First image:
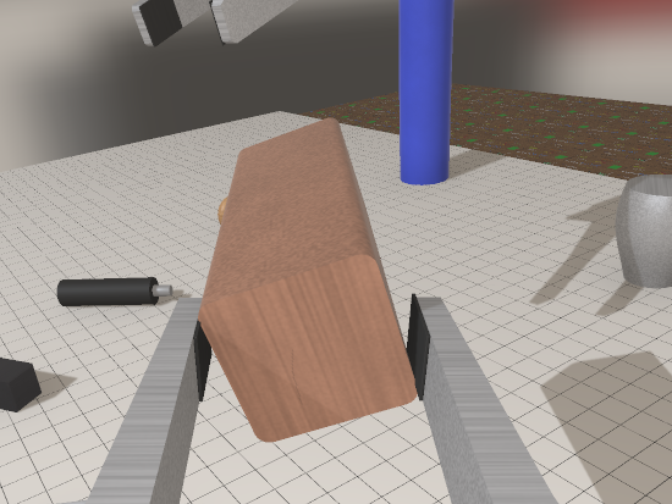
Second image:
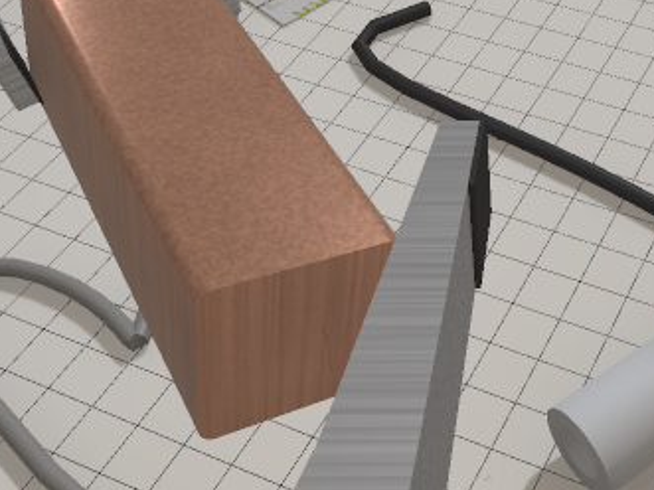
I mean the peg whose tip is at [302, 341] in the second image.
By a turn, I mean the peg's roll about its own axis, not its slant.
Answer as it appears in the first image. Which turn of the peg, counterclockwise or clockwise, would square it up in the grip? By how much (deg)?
20° clockwise
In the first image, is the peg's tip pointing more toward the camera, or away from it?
away
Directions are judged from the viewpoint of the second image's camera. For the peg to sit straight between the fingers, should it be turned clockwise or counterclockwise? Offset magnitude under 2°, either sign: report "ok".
counterclockwise
